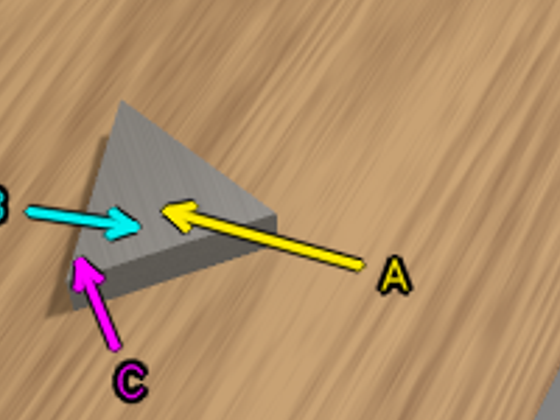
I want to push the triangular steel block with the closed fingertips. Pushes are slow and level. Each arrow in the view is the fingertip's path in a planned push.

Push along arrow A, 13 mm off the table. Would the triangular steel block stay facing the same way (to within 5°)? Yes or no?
No
